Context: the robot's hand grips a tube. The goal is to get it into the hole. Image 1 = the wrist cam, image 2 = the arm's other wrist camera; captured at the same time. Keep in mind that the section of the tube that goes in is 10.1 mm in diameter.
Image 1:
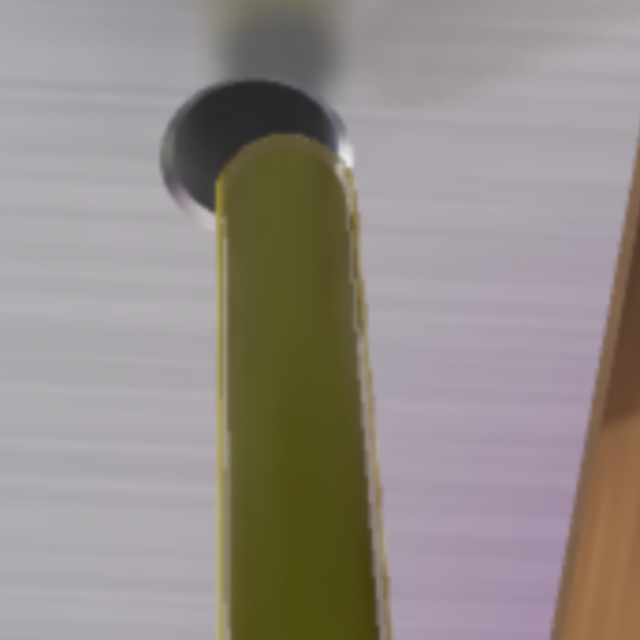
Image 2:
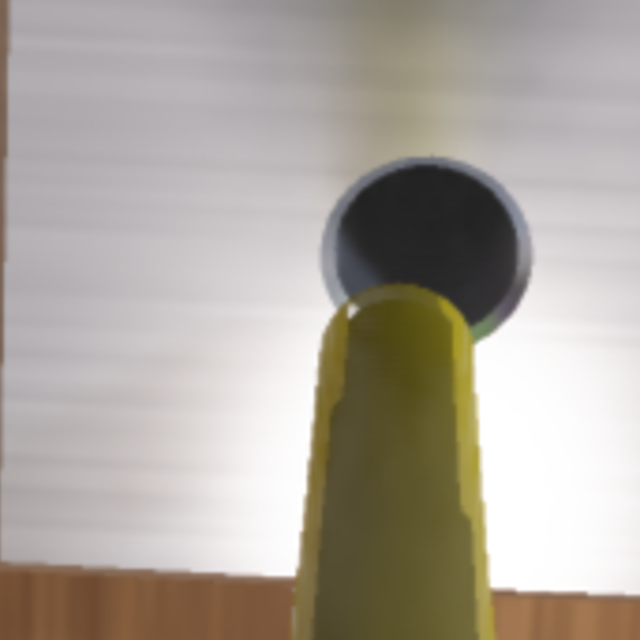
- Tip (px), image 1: (285, 187)
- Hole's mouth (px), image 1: (255, 159)
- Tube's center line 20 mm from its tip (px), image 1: (292, 361)
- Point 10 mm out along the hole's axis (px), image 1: (257, 231)
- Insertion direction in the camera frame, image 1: [0.00, -0.56, 0.83]
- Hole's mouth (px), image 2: (426, 257)
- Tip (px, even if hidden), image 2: (397, 352)
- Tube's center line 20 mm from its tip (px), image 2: (395, 474)
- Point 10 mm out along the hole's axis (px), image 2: (427, 313)
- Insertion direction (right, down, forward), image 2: [0.00, -0.26, 0.96]
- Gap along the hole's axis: 9.1 mm
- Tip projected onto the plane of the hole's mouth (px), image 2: (397, 300)
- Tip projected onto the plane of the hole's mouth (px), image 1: (282, 123)
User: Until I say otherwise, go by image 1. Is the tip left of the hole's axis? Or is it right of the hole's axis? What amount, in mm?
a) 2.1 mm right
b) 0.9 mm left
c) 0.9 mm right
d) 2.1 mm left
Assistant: a
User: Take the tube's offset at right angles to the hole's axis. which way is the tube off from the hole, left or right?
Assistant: right
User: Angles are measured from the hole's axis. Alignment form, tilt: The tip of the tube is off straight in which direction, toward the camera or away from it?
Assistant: The tip is off straight by 2.8° toward the camera.
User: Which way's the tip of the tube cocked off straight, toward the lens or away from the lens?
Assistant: Toward
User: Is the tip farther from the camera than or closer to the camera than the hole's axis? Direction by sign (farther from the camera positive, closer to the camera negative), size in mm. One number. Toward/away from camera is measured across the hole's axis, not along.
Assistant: -3.0
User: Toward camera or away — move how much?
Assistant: 3.0 mm away from the camera.
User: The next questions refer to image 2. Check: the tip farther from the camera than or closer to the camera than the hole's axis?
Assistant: Farther
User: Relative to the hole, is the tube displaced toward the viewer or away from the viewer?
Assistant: Away from the viewer
